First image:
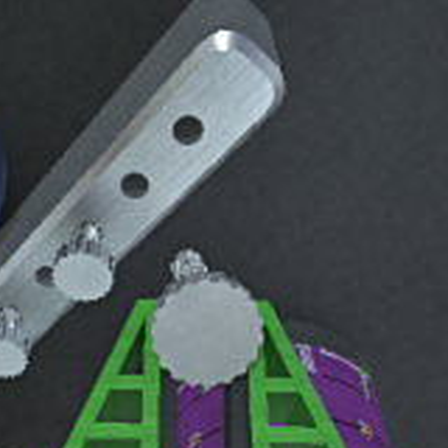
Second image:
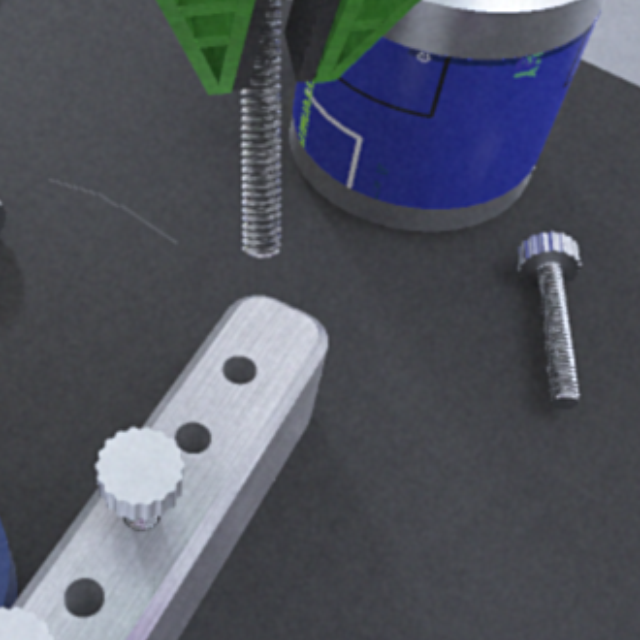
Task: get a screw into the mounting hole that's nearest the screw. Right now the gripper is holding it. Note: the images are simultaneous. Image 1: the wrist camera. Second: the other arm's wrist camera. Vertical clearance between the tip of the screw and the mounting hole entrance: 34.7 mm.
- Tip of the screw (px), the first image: (188, 265)
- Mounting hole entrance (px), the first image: (188, 130)
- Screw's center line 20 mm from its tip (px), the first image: (196, 295)
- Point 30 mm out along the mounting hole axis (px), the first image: (191, 223)
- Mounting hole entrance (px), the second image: (239, 370)
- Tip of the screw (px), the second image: (261, 250)
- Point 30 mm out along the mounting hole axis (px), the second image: (254, 248)
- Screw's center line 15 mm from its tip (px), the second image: (261, 140)
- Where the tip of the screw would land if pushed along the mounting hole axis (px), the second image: (243, 393)
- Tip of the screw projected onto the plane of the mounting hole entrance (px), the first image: (184, 153)
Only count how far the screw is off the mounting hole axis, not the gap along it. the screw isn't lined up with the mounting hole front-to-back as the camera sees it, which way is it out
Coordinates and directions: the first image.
back, away from the camera
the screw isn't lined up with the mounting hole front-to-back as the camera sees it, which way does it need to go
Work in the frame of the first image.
forward, toward the camera
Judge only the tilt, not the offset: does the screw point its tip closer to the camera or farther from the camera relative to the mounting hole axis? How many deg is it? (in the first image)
26° farther
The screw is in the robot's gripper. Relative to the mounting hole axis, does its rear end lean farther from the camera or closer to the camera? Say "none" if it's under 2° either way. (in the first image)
Closer
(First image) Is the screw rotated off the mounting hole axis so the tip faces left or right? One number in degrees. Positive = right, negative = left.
-3
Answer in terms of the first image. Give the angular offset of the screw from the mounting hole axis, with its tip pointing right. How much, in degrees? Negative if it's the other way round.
-3
